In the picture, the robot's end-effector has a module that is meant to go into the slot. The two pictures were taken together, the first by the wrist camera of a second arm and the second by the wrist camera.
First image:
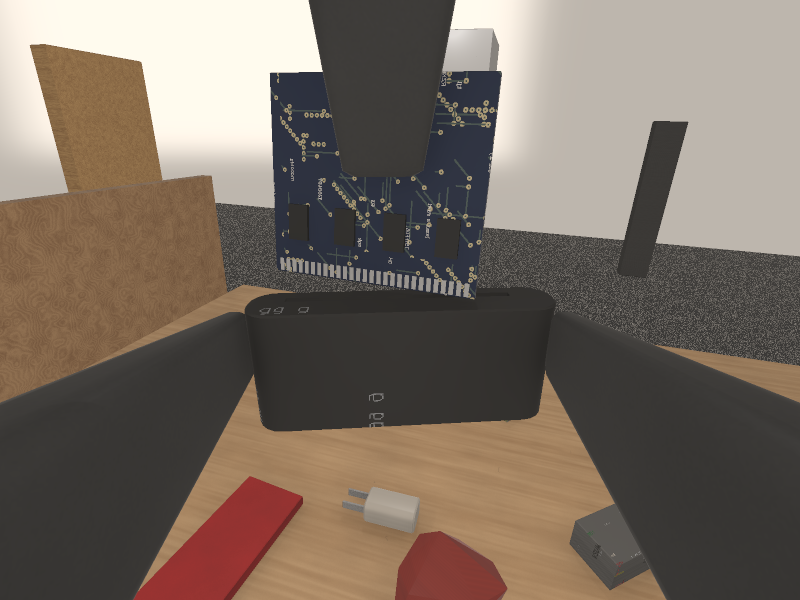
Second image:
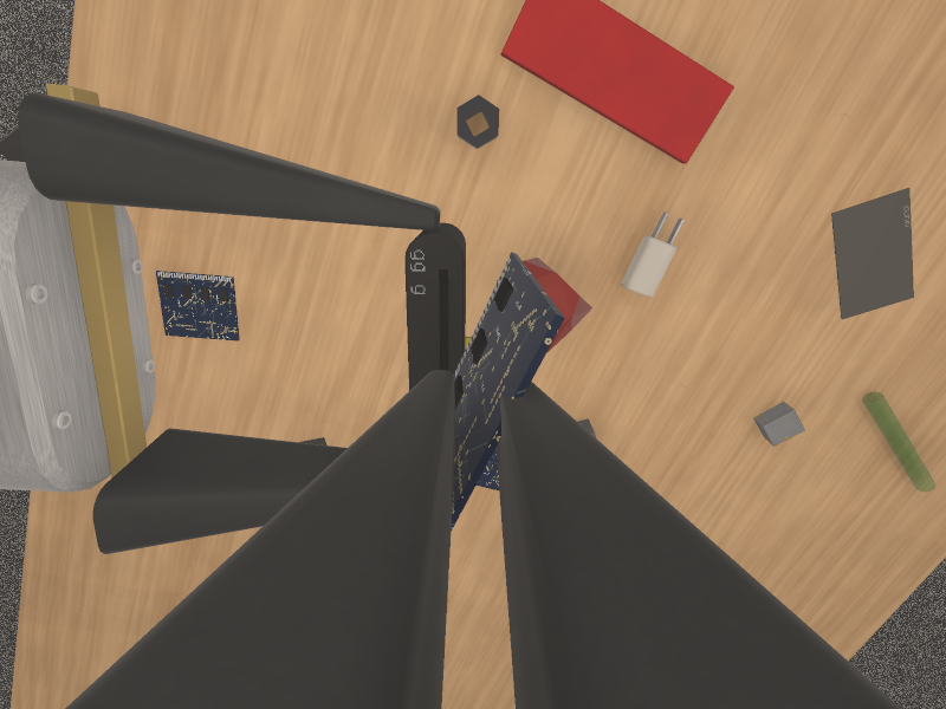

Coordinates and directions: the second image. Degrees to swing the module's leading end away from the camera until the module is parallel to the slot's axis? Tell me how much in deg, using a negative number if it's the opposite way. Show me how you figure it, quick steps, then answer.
Leading end at [468, 349]
50 mm back along its center line: [484, 452]
If it were straight, that would be at [465, 439]
The difference has a component of 12.6 px away from the camera
At about 4.87 px/mm, that's 12.6 / 4.87 = 2.6 mm
Its back end leans asin(2.6 / 50) = 3° that way, so its leading end points towards the camera
So: 3
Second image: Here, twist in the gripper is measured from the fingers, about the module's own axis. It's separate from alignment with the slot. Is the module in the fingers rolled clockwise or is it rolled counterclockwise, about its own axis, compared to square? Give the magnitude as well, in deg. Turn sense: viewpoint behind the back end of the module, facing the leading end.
clockwise, 25 degrees
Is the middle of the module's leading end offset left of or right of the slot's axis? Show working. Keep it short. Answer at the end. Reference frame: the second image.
Leading end at [468, 349], slot at [444, 373]
Gap along the axis ≈ 1.6 mm
Pushed straight in, it lands at [468, 348]
Its miss has a component of 21.5 px right
Scale that way ≈ 3.55 px/mm
Offset = 21.5 / 3.55 = 6.1 mm
So: right
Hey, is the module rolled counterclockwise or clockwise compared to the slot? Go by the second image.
clockwise
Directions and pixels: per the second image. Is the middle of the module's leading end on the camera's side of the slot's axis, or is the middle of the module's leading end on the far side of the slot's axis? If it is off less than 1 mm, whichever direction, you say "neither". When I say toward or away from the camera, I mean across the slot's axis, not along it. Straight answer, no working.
camera's side
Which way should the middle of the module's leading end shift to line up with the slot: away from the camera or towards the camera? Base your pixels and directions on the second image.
away
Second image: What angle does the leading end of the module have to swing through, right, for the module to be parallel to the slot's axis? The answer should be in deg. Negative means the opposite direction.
4
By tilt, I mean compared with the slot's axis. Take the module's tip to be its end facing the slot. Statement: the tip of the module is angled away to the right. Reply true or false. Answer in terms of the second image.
false
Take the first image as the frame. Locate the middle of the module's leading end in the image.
[369, 283]
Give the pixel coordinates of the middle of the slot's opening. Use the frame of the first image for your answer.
[399, 296]
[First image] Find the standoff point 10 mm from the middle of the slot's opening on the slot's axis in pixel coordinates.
[399, 260]
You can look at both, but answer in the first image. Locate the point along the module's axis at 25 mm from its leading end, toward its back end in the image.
[372, 190]
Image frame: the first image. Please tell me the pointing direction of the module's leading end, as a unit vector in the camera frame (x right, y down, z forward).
[-0.06, 0.95, 0.31]
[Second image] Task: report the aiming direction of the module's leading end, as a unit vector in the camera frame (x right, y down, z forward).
[-0.07, -0.38, 0.92]
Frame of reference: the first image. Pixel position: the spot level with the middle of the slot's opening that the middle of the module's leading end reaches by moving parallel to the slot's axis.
[369, 288]
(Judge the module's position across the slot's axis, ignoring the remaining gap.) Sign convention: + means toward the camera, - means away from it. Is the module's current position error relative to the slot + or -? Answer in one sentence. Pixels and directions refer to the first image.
The error is -.
